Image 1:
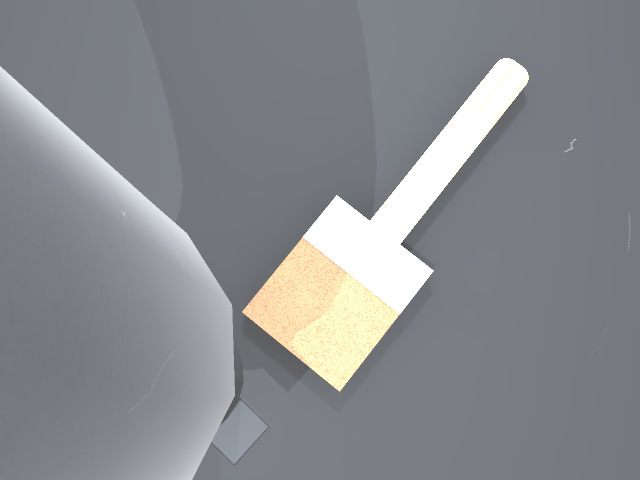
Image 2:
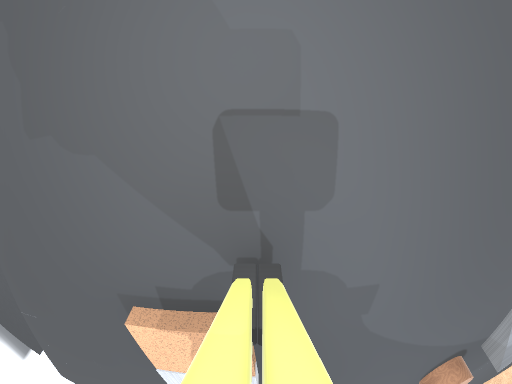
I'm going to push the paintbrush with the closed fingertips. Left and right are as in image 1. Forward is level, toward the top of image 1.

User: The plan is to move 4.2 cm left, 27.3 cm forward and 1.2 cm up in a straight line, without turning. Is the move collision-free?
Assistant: No
